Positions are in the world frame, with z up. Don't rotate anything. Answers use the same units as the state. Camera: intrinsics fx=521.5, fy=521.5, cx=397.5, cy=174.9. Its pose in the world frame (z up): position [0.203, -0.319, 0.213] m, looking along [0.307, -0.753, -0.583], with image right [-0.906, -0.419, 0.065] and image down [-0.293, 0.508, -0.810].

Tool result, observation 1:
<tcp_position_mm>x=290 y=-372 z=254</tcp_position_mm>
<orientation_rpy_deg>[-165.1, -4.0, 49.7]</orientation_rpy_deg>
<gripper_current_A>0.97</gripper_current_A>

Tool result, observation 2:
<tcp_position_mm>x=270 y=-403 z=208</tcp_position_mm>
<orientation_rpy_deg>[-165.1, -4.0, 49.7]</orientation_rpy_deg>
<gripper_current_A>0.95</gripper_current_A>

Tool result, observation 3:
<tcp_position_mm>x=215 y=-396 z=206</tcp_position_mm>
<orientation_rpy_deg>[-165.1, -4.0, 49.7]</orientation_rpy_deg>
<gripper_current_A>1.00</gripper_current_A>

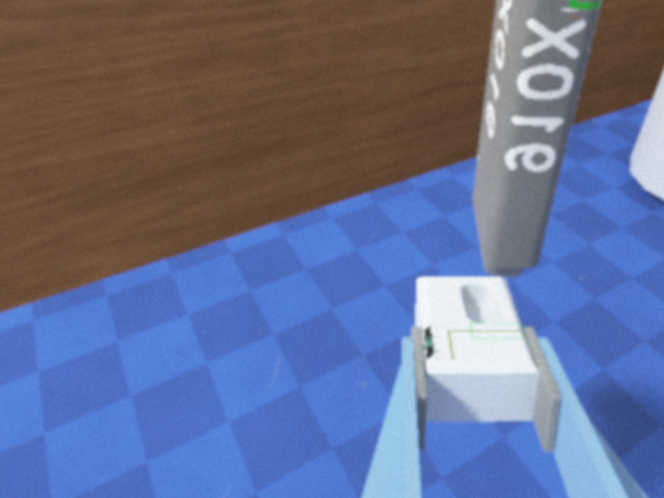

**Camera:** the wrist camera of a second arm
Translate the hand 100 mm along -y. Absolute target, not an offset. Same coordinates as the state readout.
x=215 y=-496 z=206
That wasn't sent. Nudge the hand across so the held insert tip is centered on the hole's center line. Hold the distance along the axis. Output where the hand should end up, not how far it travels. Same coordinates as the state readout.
x=221 y=-413 z=202
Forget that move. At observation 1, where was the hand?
x=290 y=-372 z=254
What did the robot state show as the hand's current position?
x=215 y=-396 z=206
